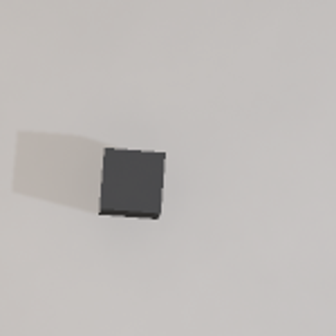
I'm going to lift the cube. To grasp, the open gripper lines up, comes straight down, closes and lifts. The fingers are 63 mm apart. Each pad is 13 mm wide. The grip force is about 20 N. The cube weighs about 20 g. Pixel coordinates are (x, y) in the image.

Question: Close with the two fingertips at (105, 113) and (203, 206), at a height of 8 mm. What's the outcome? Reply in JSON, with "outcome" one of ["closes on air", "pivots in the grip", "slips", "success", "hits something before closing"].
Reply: {"outcome": "slips"}
